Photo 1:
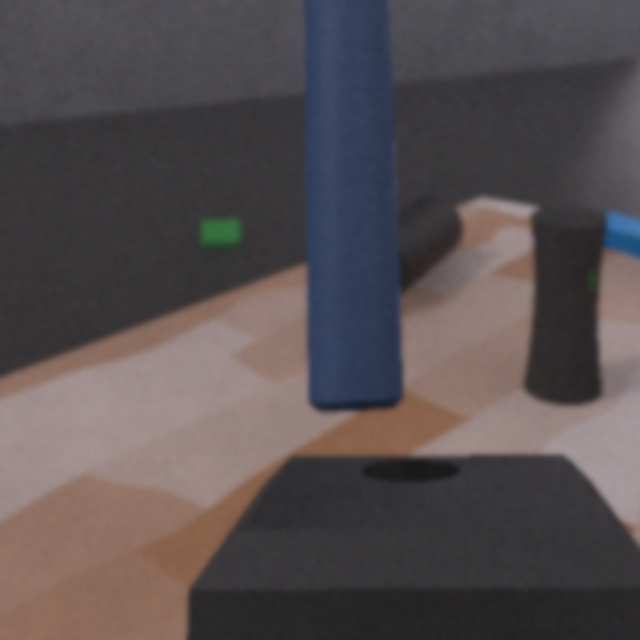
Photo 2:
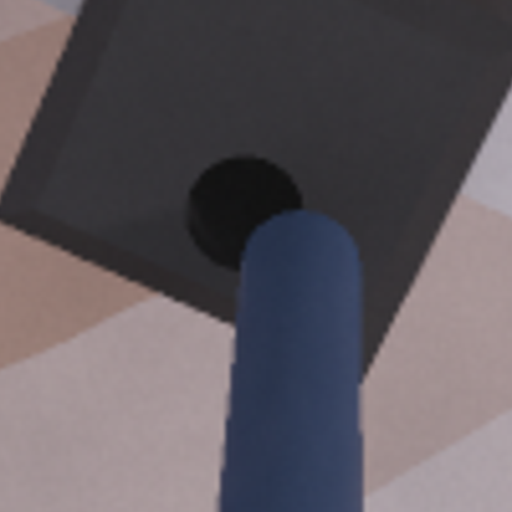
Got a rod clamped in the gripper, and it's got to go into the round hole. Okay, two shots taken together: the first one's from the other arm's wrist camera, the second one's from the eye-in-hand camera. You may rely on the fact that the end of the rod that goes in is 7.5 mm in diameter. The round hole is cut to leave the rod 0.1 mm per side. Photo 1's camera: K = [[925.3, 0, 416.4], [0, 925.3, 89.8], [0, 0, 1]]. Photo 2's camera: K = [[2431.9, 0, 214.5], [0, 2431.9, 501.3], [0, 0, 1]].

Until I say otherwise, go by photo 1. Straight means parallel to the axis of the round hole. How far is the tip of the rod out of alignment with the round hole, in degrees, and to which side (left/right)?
2 degrees, right

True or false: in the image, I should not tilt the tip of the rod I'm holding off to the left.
False

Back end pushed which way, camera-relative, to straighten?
Toward the camera.

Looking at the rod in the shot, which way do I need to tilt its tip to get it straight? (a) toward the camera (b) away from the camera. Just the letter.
b
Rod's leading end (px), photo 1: (356, 409)
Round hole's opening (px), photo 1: (410, 470)
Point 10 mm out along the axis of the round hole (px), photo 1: (409, 334)
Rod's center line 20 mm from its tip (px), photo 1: (350, 156)
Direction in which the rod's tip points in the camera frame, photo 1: [0.04, 0.96, -0.29]
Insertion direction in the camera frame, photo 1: [0.01, 0.98, -0.18]
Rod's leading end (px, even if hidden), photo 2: (301, 261)
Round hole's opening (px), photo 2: (244, 214)
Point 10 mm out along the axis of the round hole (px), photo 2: (241, 255)
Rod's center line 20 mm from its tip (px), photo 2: (295, 396)
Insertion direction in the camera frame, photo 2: [0.03, -0.36, 0.93]
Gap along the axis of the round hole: 4.4 mm
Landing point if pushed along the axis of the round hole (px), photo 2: (301, 243)
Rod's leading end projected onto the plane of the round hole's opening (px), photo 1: (356, 469)

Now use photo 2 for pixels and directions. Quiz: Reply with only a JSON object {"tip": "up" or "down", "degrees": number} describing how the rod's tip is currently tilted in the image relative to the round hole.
{"tip": "up", "degrees": 7}

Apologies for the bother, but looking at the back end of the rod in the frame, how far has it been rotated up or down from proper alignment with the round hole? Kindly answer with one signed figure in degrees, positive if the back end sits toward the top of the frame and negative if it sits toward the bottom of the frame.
-7°
